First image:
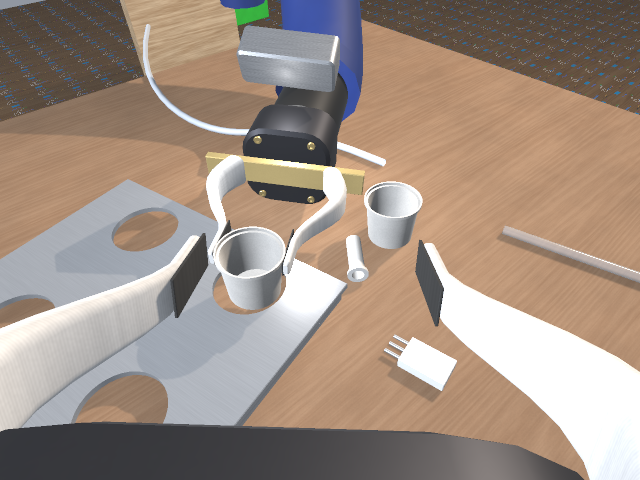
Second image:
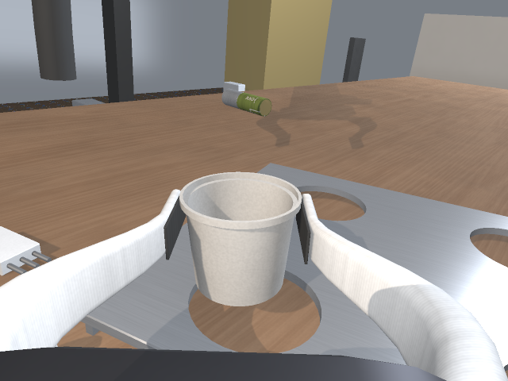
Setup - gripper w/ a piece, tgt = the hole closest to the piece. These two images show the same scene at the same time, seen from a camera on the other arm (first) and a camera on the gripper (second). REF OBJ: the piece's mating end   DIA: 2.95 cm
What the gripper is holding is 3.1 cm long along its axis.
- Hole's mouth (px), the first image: x=249, y=284
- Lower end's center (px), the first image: x=254, y=288
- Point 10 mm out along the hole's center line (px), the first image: x=246, y=272
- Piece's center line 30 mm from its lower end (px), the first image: x=249, y=251
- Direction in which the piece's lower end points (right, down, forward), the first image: [-0.03, 0.71, 0.70]
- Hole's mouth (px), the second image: x=255, y=301
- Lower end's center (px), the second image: x=239, y=276
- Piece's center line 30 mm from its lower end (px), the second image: x=240, y=195
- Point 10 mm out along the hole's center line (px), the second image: x=258, y=276
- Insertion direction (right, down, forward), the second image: [-0.08, 0.91, 0.40]
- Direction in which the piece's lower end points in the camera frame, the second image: [-0.03, 0.92, 0.40]
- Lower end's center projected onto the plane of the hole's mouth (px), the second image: x=238, y=287
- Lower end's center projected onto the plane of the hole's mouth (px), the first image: x=256, y=293
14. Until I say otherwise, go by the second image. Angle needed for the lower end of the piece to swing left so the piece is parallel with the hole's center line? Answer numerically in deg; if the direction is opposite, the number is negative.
3
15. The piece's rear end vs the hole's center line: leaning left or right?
Left
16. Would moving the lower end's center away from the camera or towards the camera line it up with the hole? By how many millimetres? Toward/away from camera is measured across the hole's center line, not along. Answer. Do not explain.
Towards, 6 mm
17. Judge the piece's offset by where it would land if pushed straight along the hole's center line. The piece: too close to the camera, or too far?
Too far
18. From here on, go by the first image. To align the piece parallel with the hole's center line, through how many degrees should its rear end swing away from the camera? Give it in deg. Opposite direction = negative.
1
